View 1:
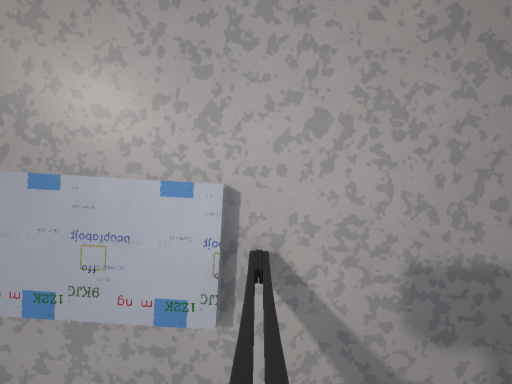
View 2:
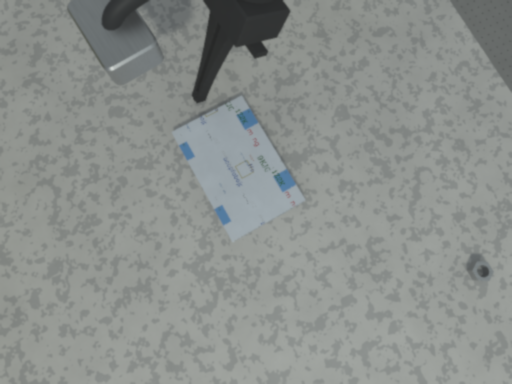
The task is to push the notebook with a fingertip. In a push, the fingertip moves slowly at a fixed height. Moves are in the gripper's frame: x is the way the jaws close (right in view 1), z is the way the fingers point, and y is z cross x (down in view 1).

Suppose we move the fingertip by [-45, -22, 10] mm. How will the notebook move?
It slides, and turns counterclockwise by about 10° (seen from above).

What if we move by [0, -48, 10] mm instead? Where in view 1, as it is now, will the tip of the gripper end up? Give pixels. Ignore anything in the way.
[259, 181]
